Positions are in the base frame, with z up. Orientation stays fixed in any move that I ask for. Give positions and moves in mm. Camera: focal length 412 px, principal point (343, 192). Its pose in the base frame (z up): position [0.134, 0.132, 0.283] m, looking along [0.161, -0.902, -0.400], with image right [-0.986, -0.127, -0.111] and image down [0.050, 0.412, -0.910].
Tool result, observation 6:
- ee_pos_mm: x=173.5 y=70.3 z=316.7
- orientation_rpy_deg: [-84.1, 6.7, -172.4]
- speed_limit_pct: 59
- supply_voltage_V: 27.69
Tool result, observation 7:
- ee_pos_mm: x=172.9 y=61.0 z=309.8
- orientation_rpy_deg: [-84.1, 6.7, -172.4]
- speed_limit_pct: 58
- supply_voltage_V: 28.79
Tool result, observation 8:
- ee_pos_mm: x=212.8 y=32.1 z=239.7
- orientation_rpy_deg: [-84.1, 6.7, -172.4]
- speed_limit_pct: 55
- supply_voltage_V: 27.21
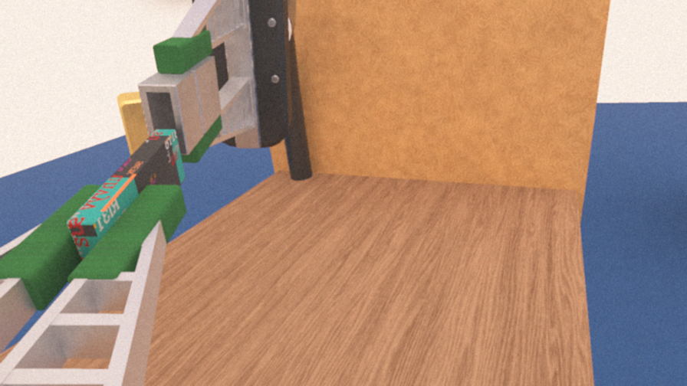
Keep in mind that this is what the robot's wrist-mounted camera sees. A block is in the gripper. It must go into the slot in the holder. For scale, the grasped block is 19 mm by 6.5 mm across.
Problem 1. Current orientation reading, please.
[-84.1, 6.7, -172.4]
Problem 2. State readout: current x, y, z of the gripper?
x=212.8 y=32.1 z=239.7
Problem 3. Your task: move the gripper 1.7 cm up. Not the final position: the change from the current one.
x=0.0 y=0.0 z=17.0
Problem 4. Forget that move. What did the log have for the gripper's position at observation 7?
x=172.9 y=61.0 z=309.8
